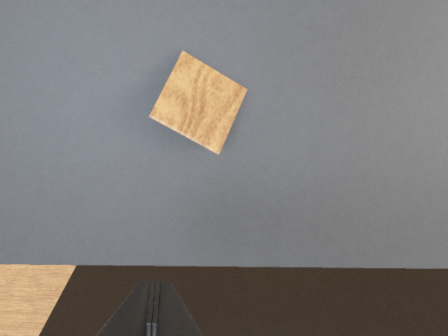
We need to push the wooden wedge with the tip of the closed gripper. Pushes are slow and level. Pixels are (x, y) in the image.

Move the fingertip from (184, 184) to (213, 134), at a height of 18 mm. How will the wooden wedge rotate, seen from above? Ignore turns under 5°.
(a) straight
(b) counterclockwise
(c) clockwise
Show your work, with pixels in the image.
In the image, it goes mostly up.
The center of mass is at (195, 110).
The push's line passes right of the center of mass.
Pushing up, right of the center of mass, turns it counterclockwise.
Answer: b
